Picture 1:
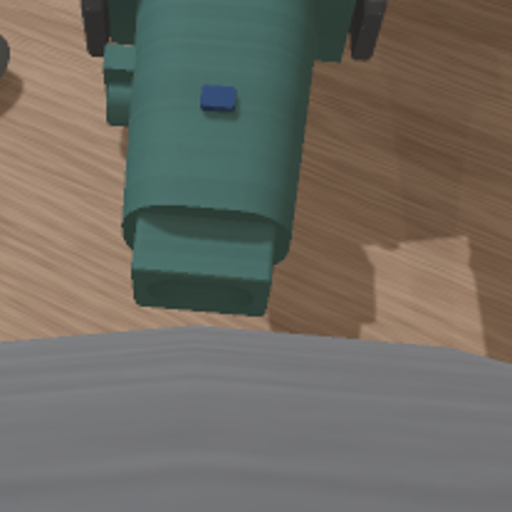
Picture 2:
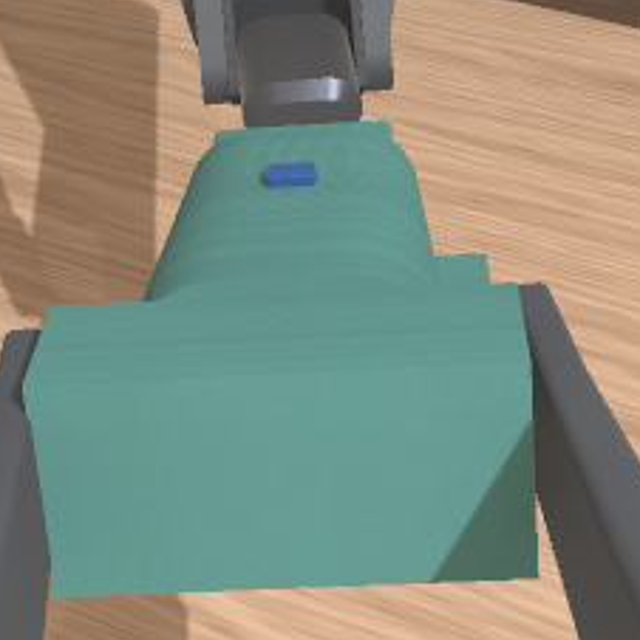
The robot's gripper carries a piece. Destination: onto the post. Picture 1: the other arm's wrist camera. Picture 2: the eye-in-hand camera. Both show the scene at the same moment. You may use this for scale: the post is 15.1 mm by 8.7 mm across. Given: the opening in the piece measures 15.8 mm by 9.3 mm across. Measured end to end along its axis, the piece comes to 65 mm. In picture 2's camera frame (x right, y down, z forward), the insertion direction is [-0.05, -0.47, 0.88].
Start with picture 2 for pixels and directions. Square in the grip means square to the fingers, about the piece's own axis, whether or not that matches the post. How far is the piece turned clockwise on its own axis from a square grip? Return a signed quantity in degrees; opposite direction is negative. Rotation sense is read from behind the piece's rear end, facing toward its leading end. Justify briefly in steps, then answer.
Across its leading end, its midline runs from (219, 184) to (395, 174)
Square in the fingers, that would run from (219, 184) to (395, 174)
So it's rolled about 0°
=> 0

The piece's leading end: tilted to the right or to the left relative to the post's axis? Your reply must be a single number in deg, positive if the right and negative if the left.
5

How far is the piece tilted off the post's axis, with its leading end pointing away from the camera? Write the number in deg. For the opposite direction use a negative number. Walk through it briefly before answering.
If it were straight, the piece would be seen about 30° from end-on
It's seen about 22° from end-on
Its rear end leans 30 - 22 = 8° nearer to the camera, so its leading end points further from the camera
=> 8

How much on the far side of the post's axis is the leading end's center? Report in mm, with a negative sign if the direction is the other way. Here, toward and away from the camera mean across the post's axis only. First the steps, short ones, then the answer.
Picture 2: leading end at (307, 179), post at (303, 118)
Picture 1: leading end at (200, 295), post at (194, 417)
Let g be the gap along the axis, d the offset away from picture 2's camera, and s the offset to the right in picture 2
s ≈ -0.7 mm
In picture 2 it looks 7.0 mm out along the axis: 0.47 g + 0.88 d = 7.0
In picture 1 it looks 18.0 mm out along the axis: 0.92 g - 0.39 d + 0.03 s = 18.0
Solving: g = 18.7 mm, d = -2.0 mm
=> -2.0
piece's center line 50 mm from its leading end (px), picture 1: (228, 17)
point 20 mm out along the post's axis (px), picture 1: (194, 294)
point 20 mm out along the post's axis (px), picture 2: (315, 199)
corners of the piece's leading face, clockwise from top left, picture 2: (214, 129), (391, 118), (398, 229), (225, 238)
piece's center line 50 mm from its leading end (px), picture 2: (290, 393)
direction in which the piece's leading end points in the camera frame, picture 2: [0.06, -0.36, 0.93]
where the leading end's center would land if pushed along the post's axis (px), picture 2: (296, 105)
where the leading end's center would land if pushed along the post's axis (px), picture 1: (200, 412)

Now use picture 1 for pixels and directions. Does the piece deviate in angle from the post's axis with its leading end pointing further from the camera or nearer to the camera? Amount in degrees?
further, 7°
